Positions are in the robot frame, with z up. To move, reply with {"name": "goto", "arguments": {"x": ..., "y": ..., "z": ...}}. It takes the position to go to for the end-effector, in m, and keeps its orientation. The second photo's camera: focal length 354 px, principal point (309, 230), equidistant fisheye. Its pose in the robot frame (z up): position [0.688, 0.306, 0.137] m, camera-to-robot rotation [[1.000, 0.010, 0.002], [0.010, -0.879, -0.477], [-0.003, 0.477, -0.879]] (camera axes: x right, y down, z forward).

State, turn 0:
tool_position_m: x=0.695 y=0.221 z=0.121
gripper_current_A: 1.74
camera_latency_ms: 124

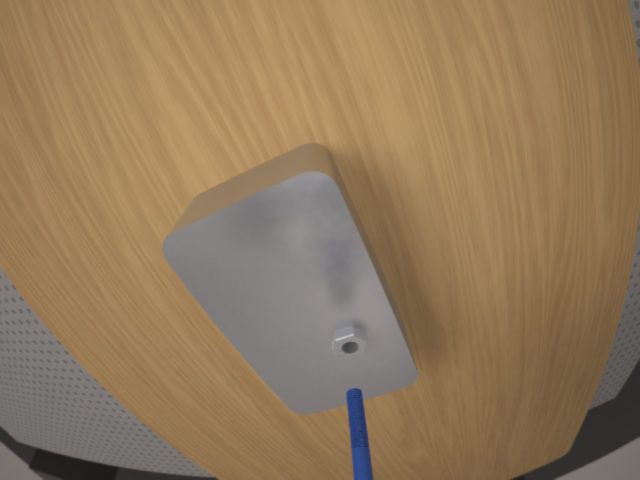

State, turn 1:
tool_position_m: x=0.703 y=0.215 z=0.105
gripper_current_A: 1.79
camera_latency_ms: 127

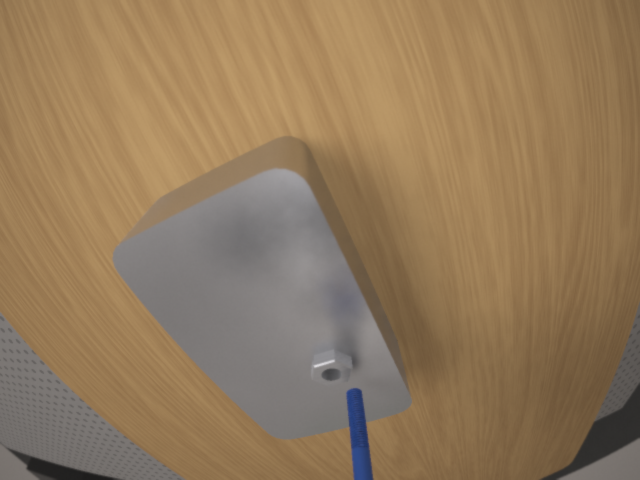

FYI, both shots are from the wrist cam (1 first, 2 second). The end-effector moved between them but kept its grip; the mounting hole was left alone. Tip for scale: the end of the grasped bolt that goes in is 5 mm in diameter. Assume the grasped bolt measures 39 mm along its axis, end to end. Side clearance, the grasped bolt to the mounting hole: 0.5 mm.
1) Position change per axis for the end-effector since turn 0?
x=0.008 y=-0.006 z=-0.016
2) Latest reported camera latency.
127 ms
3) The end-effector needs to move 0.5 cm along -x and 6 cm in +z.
{"name": "goto", "arguments": {"x": 0.698, "y": 0.215, "z": 0.165}}
